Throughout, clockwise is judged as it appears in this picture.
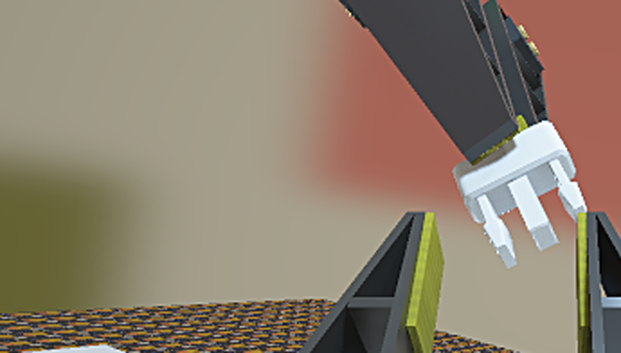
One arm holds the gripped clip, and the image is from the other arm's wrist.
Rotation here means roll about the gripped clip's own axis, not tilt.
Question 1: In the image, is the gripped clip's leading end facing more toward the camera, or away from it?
Toward
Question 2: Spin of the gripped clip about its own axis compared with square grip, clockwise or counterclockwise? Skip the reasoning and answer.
Clockwise
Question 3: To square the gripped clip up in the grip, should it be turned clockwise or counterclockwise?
Counterclockwise
